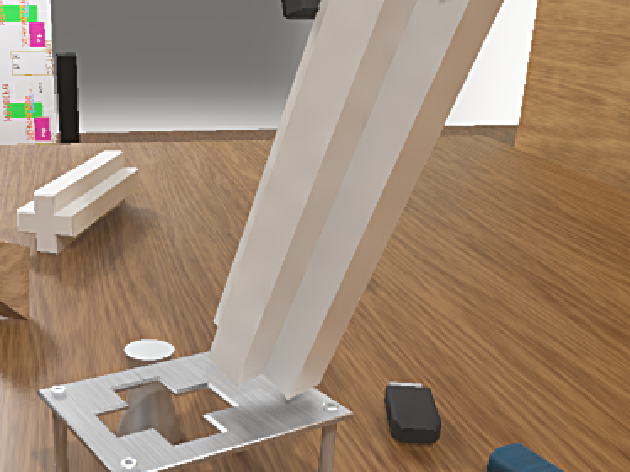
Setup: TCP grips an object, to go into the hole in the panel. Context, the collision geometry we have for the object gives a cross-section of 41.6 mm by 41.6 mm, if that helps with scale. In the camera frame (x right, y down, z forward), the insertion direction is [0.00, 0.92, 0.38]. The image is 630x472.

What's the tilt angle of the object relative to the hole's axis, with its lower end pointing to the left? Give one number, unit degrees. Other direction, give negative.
12.9
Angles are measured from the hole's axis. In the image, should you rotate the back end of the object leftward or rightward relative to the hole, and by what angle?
Leftward, 12.9°
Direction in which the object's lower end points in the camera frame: [-0.21, 0.71, 0.68]
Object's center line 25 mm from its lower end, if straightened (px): [267, 289]
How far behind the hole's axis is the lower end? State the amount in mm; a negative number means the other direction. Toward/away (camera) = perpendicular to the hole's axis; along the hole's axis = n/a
23
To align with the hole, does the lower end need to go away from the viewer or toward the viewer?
Toward
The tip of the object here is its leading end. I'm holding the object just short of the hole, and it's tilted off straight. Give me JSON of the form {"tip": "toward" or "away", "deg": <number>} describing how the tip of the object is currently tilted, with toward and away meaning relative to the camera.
{"tip": "away", "deg": 20.4}
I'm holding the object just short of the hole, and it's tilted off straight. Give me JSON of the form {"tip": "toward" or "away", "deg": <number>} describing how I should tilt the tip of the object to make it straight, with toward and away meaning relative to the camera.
{"tip": "toward", "deg": 20.4}
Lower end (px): [264, 354]
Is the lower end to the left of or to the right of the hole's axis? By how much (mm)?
34 mm right
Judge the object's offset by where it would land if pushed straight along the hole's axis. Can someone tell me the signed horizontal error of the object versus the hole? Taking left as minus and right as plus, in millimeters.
+34 mm
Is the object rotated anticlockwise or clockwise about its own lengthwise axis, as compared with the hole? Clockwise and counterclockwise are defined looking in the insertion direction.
Anticlockwise
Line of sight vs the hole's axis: 62.2 degrees
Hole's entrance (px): [165, 408]
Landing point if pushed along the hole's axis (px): [262, 381]
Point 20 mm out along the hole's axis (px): [165, 354]
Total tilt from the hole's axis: 24.0 degrees
